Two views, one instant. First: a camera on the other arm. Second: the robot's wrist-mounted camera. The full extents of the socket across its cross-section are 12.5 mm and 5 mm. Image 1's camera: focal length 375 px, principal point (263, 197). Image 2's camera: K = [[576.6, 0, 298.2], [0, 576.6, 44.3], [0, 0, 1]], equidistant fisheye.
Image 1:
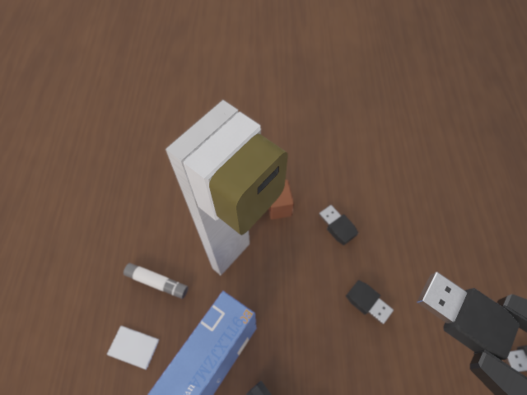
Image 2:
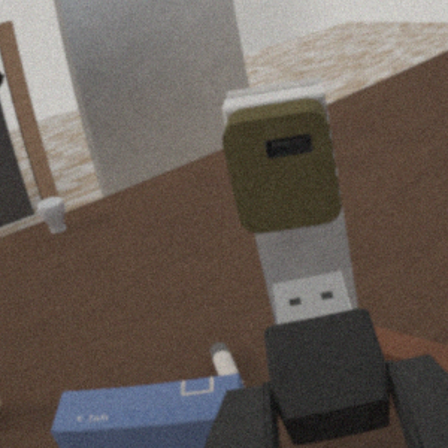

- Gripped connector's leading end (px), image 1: (426, 287)
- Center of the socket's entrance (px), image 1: (268, 180)
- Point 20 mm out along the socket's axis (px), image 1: (309, 209)
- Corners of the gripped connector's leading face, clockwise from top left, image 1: (430, 274), (437, 271), (422, 300), (416, 302)
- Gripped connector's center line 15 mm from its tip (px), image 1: (465, 313)
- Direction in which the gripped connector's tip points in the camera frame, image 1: [-0.81, -0.57, 0.15]
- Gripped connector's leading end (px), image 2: (308, 286)
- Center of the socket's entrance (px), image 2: (288, 146)
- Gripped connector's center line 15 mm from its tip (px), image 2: (321, 347)
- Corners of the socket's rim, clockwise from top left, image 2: (265, 141), (309, 134), (312, 150), (268, 157)
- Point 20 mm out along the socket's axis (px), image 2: (289, 174)
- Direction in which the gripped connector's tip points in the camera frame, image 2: [-0.13, -0.29, 0.95]
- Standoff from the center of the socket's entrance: 68 mm
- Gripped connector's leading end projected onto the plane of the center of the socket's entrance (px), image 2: (299, 148)
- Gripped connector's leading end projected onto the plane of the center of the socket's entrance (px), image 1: (272, 177)
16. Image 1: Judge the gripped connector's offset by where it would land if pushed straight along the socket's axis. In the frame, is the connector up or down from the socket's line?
It's up from the line in the frame.
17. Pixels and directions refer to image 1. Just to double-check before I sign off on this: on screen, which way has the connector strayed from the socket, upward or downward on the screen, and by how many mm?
Upward, 2 mm
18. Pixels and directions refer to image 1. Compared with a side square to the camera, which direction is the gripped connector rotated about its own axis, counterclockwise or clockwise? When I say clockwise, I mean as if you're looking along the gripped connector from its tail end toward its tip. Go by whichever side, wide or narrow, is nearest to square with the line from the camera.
Clockwise
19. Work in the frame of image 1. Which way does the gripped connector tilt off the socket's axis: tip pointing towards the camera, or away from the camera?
Towards
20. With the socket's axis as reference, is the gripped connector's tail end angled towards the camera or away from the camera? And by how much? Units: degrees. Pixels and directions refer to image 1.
9° away
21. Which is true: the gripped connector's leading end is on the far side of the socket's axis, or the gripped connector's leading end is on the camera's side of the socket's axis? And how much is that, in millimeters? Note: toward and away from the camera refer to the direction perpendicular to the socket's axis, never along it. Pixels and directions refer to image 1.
2 mm to the far side
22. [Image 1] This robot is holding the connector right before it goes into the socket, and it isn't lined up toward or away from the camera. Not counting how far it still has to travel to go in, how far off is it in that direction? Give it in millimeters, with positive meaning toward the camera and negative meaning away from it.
-2 mm
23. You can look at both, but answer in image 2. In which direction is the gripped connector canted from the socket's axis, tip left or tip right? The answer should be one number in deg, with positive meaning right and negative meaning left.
-6
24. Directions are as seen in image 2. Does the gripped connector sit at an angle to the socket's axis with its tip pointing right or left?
Left
